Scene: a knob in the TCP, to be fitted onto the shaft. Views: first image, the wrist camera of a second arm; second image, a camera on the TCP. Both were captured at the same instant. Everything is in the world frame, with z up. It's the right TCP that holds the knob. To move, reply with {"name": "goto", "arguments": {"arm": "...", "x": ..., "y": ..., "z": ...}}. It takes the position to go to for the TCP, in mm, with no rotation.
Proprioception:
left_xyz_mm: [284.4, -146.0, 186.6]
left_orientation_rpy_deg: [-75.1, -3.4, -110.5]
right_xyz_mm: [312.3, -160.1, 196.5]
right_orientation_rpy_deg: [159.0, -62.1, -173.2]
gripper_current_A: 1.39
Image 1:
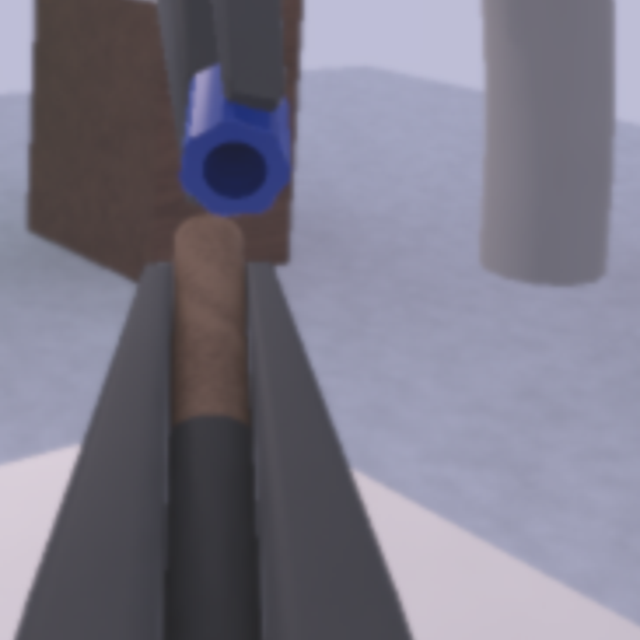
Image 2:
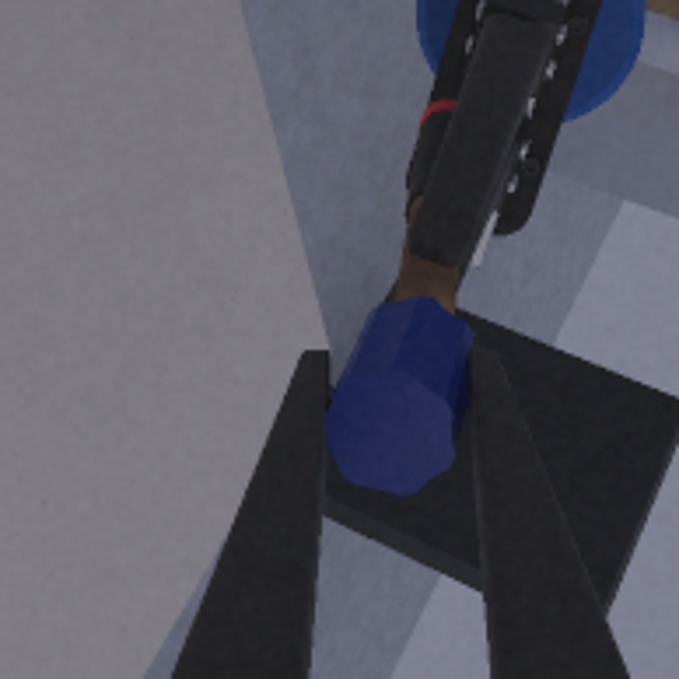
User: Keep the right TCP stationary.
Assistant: {"name": "goto", "arguments": {"arm": "right", "x": 312.3, "y": -160.1, "z": 196.5}}
